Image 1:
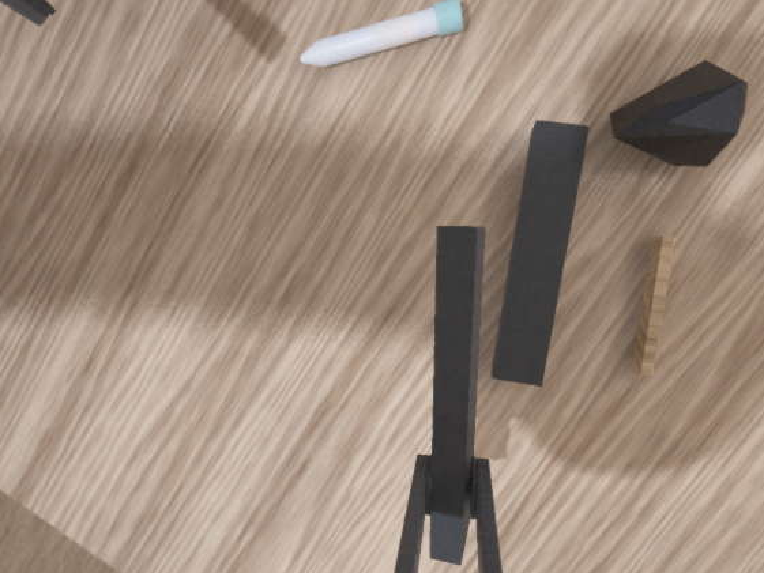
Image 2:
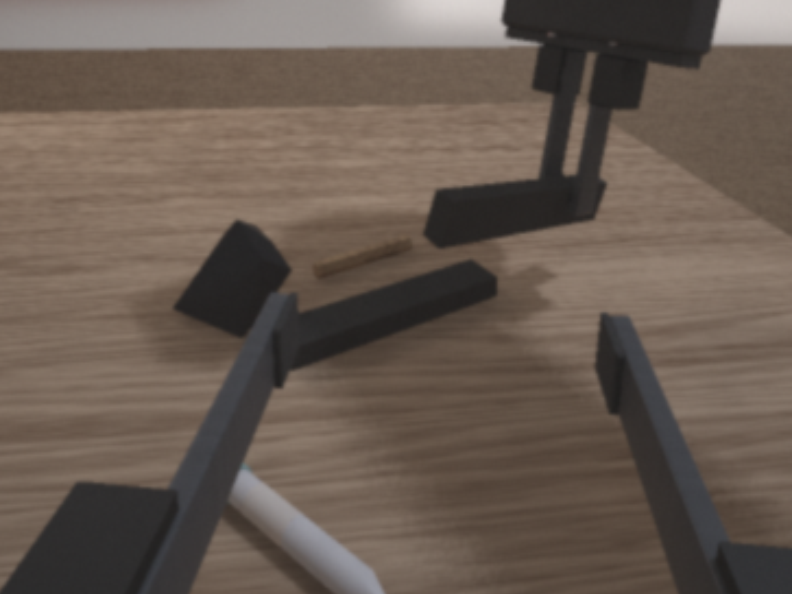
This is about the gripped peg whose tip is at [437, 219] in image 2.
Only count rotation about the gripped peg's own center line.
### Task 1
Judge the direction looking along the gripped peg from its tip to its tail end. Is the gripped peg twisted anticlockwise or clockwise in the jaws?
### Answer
clockwise
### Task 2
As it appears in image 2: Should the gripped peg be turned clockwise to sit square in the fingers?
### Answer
no
